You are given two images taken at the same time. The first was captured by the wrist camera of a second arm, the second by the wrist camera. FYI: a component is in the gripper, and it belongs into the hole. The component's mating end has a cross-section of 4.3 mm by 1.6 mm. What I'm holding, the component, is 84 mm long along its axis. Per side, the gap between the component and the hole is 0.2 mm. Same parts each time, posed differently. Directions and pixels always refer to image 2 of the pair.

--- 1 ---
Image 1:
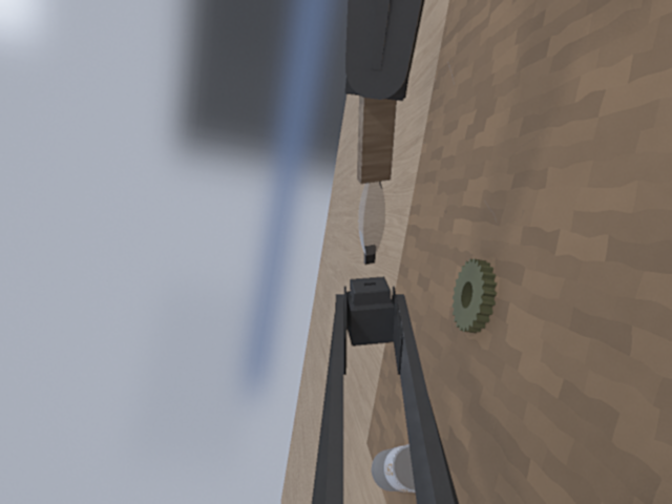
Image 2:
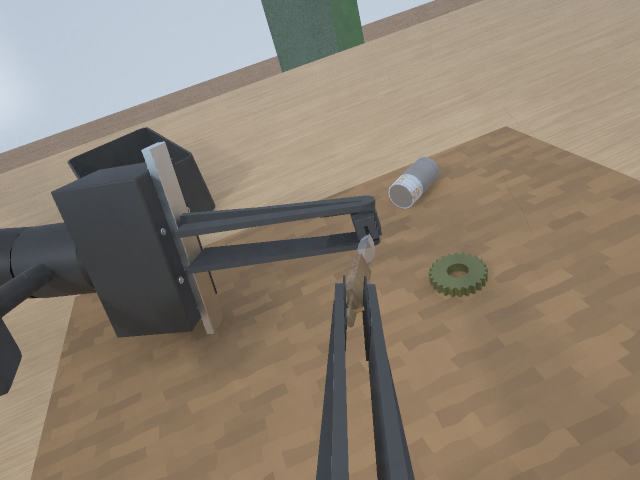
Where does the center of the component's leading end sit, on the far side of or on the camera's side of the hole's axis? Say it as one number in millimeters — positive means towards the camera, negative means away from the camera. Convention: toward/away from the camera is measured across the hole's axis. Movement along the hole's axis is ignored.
0.4
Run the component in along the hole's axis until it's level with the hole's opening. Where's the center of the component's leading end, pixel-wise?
[369, 228]
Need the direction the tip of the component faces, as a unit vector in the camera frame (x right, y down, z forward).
[0.19, -0.45, 0.87]

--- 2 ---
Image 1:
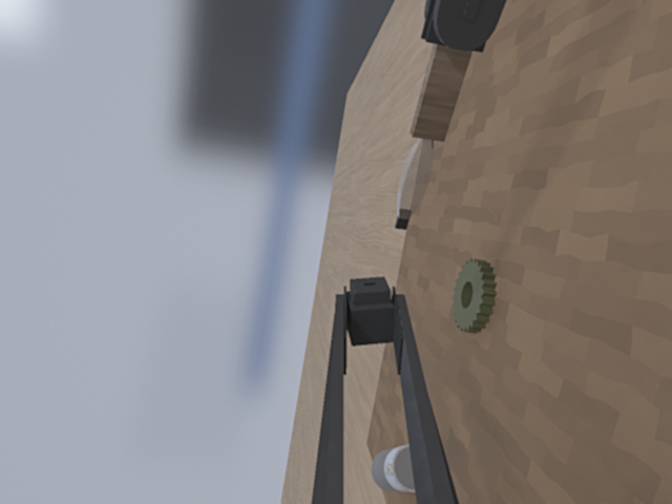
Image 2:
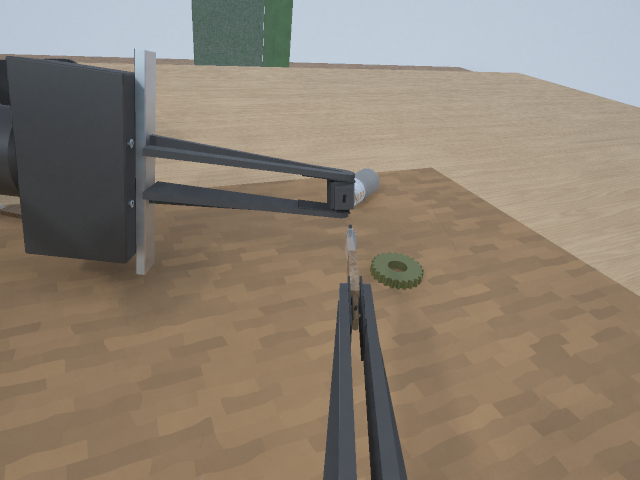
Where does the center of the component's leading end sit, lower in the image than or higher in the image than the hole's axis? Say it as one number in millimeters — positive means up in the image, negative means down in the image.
-11.0
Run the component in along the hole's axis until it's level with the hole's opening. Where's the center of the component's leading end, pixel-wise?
[342, 216]
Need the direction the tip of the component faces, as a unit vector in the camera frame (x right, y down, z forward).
[0.02, -0.51, 0.86]
